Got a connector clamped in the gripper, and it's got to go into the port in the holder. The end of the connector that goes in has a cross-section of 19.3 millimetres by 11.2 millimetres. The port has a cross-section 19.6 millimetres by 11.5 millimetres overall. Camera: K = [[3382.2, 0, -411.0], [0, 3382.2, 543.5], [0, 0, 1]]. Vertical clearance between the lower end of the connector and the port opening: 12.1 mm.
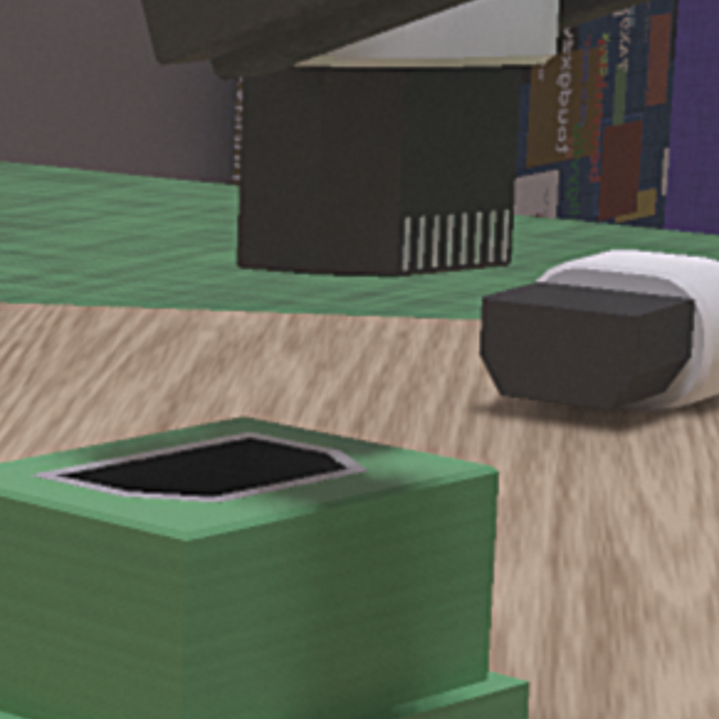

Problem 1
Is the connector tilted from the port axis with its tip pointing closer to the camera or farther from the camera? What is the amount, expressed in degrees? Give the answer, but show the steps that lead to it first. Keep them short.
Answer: If it were straight, the connector would be seen about 81° from end-on
It's seen about 85° from end-on
Its rear end leans 85 - 81 = 4° farther from the camera, so its tip points closer to the camera
So: closer, 4°
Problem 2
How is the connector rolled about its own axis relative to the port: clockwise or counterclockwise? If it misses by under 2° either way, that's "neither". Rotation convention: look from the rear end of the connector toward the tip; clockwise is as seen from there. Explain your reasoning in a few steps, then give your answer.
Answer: Across its tip, its midline runs from [321, 261] to [454, 272]
Matched to the port, that would run from [324, 260] to [451, 272]
So it's rolled about 4° counterclockwise
So: counterclockwise
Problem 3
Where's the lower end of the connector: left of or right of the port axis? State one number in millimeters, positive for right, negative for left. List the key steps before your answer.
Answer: Tip at [386, 266], port at [217, 469]
Gap along the axis ≈ 12.1 mm
Pushed straight in, it lands at [378, 436]
Its miss has a component of 160.0 px right
Scale that way ≈ 14.77 px/mm
Offset = 160.0 / 14.77 = 10.8 mm
So: 10.8
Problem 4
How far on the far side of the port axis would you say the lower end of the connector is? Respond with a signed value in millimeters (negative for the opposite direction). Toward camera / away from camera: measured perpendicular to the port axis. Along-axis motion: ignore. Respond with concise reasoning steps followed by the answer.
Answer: Tip at [386, 266], port at [217, 469]
Gap along the axis ≈ 12.1 mm
Pushed straight in, it lands at [378, 436]
Its miss has a component of 38.8 px farther from the camera
Scale that way ≈ 3.0 px/mm
Offset = 38.8 / 3.0 = 12.9 mm
So: 12.9
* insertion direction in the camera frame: [0.01, 0.97, 0.24]
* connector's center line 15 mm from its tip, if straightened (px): [397, 50]
